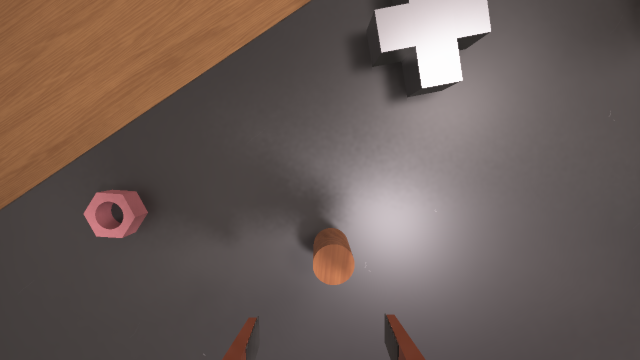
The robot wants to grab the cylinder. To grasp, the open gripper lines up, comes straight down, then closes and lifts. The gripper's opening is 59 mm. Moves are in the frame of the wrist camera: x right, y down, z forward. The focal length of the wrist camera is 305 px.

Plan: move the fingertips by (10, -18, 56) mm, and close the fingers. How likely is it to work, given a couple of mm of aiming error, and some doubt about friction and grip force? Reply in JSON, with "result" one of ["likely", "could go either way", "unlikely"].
{"result": "could go either way"}
